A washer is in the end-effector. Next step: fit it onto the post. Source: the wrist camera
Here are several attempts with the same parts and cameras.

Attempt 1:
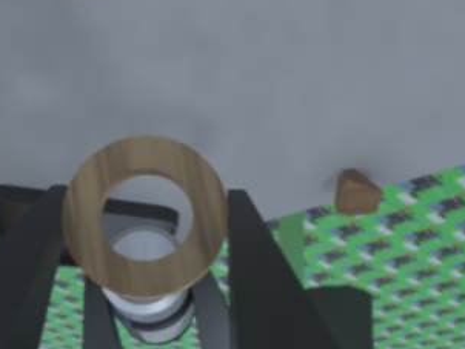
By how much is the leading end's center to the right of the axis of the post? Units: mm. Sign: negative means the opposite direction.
+0.9
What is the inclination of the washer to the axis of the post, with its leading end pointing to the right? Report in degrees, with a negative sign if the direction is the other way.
+0.3

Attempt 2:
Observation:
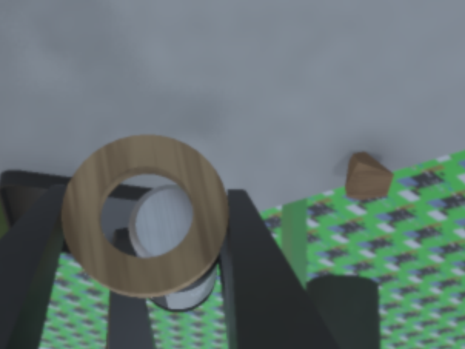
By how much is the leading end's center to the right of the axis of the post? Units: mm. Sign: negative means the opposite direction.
-6.2
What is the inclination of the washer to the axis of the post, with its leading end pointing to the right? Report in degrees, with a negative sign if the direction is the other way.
0.0

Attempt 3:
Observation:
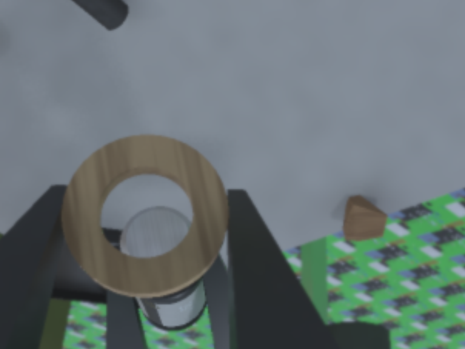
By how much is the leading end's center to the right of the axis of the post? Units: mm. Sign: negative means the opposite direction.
-1.2
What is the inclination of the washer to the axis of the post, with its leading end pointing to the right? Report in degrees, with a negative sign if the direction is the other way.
-0.7

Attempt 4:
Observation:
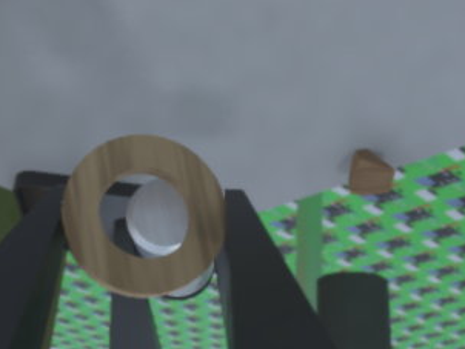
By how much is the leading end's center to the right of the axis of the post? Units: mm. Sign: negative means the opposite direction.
-6.3
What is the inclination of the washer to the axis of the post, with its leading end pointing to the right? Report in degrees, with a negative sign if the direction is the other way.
-14.4

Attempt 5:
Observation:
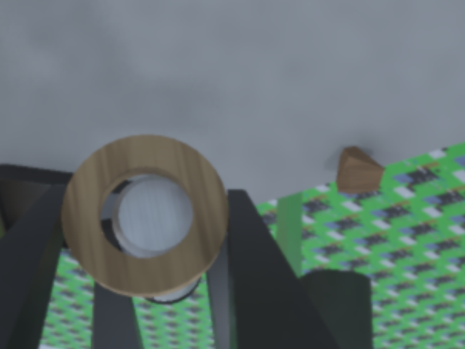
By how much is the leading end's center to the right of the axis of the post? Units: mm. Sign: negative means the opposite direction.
-2.4
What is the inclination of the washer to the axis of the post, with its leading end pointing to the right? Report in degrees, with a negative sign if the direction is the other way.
+0.3

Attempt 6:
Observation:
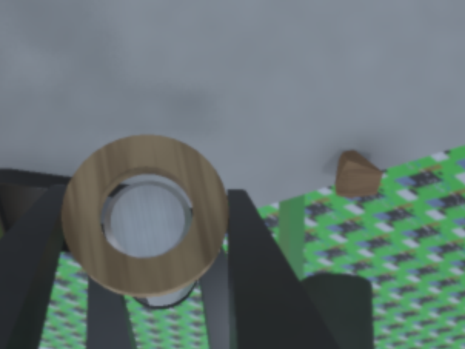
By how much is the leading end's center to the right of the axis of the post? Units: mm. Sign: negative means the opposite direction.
0.0
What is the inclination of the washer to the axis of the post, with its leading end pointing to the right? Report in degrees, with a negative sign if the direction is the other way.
0.0
